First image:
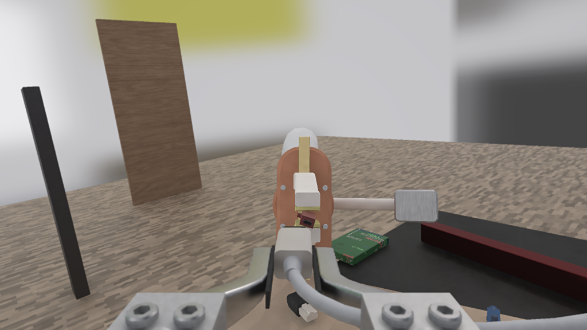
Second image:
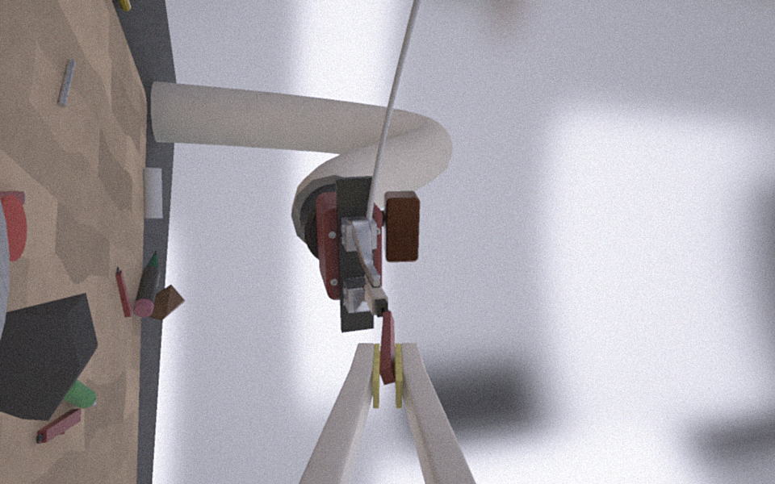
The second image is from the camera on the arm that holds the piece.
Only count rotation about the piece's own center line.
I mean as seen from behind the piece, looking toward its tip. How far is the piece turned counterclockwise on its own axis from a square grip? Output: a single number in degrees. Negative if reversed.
18
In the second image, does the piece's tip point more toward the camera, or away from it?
away
